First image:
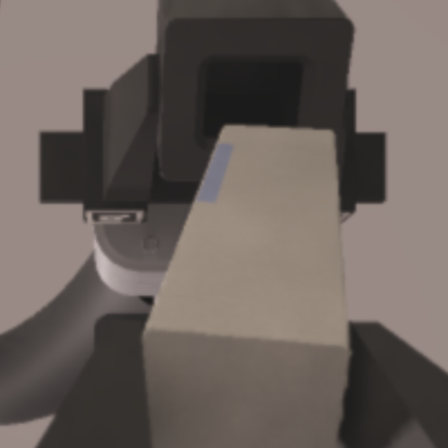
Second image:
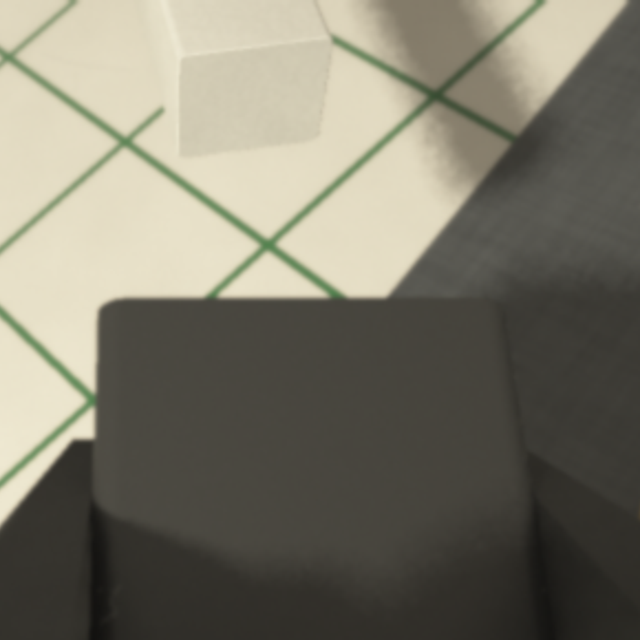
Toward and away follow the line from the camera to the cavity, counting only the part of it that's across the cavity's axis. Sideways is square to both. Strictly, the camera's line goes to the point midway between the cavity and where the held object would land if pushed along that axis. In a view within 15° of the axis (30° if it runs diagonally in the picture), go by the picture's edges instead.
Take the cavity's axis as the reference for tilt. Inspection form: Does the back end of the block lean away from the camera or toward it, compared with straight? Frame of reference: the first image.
The back end leans 11° toward the camera.

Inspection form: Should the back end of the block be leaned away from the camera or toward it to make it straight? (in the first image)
The back end should be leaned 11° away from the camera.

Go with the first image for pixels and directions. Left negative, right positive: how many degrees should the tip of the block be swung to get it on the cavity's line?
-6°

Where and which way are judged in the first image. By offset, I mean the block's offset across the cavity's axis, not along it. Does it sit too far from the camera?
No.

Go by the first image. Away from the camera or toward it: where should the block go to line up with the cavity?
Away from it

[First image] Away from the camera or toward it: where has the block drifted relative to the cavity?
Toward it

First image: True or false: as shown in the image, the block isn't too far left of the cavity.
False

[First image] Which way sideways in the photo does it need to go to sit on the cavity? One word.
right
